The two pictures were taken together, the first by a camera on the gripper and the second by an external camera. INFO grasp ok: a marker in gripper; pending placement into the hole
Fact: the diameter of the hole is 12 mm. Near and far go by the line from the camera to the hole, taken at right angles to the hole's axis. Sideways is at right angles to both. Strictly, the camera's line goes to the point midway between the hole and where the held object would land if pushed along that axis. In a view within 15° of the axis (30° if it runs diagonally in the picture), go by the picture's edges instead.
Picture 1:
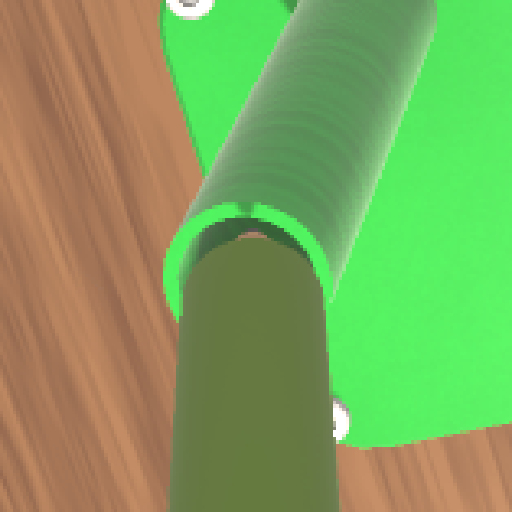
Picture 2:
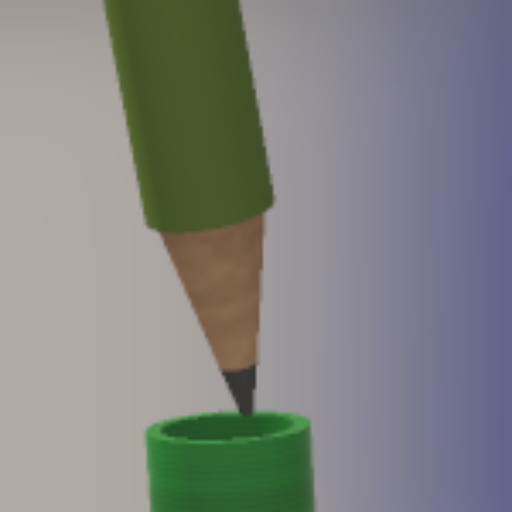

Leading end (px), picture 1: (252, 233)
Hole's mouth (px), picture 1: (247, 283)
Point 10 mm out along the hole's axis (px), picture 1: (226, 330)
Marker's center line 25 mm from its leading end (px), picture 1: (253, 330)
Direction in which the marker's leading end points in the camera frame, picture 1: [0.00, -0.38, 0.93]
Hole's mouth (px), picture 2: (227, 426)
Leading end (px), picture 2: (247, 413)
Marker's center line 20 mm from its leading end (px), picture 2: (208, 203)
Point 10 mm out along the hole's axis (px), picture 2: (220, 319)
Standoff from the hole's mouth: 2.1 mm
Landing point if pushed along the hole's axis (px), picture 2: (248, 436)
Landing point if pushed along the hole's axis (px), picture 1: (256, 224)
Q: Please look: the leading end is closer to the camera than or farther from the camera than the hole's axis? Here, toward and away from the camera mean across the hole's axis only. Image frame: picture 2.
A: Closer
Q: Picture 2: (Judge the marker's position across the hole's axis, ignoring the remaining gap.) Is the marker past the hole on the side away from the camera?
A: No
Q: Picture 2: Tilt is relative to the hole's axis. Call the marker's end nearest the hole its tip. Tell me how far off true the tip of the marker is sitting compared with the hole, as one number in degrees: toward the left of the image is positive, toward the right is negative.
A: -6°
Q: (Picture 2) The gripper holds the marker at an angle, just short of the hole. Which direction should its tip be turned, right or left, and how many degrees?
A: Left, 6 degrees
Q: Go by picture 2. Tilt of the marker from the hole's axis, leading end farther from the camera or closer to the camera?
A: Farther
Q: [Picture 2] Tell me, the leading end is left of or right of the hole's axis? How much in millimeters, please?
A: 1.8 mm right
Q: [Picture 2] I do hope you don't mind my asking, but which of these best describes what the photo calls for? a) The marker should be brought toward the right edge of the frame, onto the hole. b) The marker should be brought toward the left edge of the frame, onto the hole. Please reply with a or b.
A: b
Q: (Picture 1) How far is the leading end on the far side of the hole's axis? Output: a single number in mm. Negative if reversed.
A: -5.3
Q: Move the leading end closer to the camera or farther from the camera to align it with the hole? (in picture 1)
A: Farther
